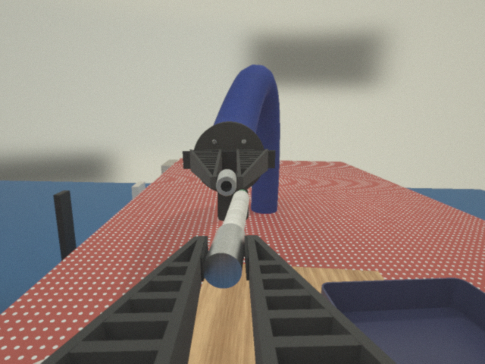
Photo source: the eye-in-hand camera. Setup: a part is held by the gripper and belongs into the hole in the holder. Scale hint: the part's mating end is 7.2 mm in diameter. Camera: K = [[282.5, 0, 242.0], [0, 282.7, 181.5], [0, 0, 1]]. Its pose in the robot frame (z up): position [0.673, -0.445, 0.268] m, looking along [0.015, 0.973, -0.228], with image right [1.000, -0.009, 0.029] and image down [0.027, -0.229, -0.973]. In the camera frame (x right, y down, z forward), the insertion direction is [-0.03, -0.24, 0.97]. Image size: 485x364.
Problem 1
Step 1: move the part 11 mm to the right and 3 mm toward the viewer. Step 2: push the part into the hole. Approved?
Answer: No. That move goes the wrong way. Swing the part's back end 6 degrees to the right, pivoting on its tip. Move the part 11 mm to the left and 3 mm toward the viewer. Then guide it straight in.

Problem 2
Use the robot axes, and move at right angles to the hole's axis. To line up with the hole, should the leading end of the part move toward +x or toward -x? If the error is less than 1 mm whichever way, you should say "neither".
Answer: -x

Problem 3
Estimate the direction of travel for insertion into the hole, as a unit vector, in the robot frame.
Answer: [-0.02, 1.00, 0.01]

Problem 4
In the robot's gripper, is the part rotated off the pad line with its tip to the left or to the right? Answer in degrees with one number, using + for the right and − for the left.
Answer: 6

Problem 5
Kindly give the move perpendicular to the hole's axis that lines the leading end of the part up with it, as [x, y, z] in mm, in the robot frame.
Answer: [-11.3, -0.3, 3.1]

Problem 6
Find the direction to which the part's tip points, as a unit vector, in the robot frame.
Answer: [0.08, 1.00, 0.01]

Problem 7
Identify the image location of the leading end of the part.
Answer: (242, 194)

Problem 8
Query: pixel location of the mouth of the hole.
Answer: (226, 186)

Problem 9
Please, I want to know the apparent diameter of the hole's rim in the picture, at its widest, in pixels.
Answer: 11

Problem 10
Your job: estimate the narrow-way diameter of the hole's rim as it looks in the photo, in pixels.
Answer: 11

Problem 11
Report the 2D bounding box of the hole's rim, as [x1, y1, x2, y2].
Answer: [220, 180, 232, 191]

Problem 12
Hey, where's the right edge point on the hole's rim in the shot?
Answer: (232, 186)

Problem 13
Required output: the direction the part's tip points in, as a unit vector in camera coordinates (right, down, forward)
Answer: [0.07, -0.23, 0.97]

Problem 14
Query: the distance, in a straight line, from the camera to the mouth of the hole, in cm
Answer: 20.4 cm

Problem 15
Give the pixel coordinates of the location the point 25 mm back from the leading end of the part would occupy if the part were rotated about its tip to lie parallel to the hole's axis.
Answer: (243, 206)

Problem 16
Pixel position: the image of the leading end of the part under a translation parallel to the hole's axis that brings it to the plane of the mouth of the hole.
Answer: (241, 190)

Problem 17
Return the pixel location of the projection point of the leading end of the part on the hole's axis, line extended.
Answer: (226, 189)
